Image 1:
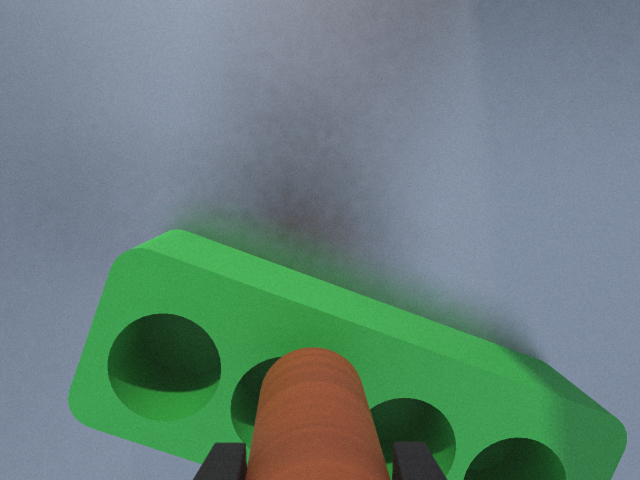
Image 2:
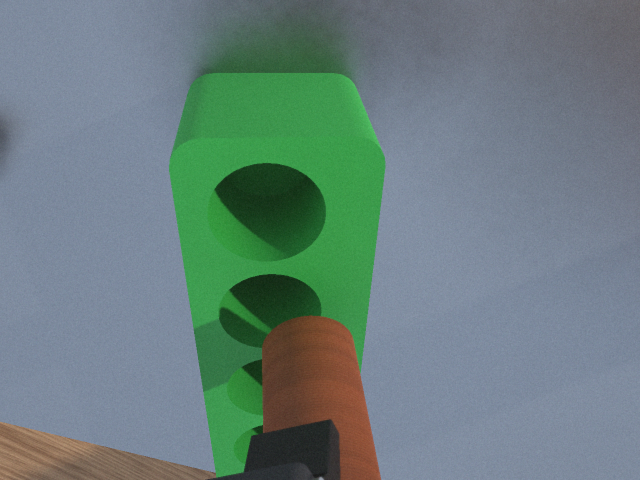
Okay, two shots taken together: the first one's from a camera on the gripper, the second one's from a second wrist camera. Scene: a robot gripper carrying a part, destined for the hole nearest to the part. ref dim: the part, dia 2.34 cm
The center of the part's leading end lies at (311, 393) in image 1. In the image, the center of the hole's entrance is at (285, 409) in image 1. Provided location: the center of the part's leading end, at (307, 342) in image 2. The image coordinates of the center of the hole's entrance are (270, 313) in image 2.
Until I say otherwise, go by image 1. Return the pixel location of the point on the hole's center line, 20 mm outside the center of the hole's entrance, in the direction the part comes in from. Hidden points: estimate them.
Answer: (283, 452)

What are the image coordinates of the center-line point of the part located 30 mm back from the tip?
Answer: (316, 466)

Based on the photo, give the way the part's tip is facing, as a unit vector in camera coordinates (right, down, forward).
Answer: [-0.04, -0.13, 0.99]

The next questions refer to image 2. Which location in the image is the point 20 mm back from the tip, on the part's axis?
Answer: (314, 409)

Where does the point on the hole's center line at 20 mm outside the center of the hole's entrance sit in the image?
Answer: (272, 373)

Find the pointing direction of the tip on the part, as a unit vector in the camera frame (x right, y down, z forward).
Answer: [-0.10, -0.60, 0.80]

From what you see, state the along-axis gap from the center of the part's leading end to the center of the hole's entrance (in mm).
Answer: 8.2 mm

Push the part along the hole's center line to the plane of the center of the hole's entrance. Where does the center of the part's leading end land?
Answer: (305, 320)

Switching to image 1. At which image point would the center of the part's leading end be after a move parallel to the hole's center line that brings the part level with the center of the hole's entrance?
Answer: (311, 379)

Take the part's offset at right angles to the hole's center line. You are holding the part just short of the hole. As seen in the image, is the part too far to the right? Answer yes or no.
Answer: Yes

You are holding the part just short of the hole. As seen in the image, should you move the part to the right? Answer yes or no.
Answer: No

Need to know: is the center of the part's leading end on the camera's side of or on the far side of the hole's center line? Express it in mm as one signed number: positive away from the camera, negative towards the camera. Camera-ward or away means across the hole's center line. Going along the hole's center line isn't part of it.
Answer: -7.6

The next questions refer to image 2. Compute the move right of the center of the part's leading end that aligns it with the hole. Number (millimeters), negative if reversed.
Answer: -9.1

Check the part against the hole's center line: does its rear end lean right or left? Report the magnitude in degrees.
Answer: 0°
